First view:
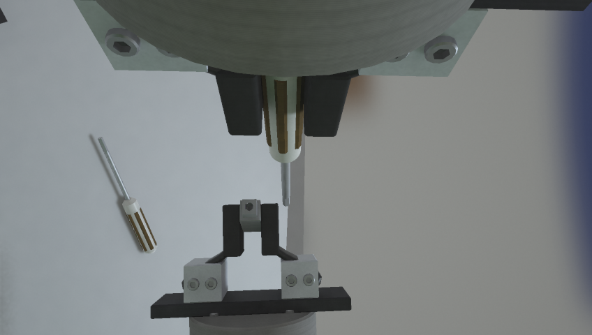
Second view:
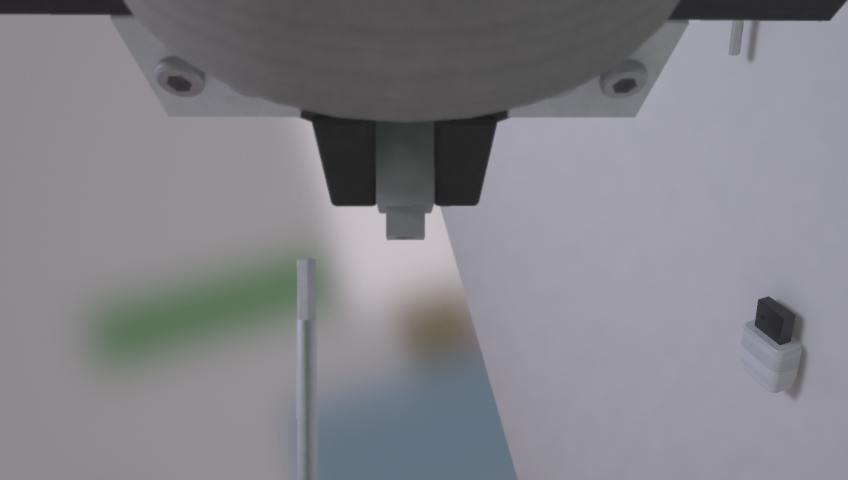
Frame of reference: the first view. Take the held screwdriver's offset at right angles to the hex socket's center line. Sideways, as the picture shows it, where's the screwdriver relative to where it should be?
Too far right
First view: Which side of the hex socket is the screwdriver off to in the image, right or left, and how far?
Right, 16.5 mm
